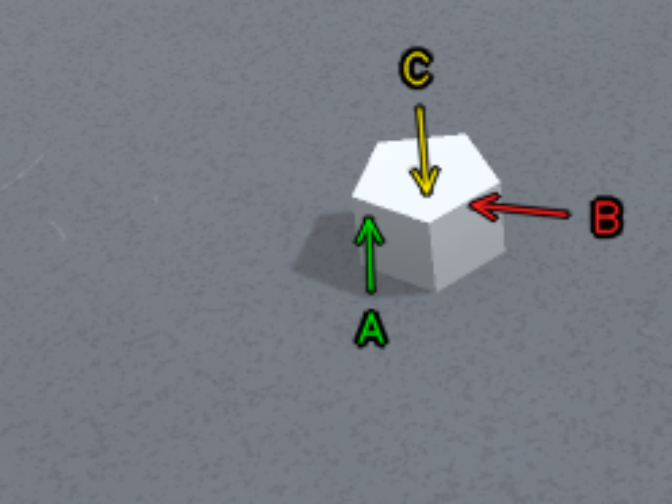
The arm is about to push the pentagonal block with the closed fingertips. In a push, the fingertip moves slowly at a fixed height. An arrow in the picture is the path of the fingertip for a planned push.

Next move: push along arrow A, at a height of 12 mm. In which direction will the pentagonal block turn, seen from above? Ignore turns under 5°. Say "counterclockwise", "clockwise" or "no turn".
clockwise
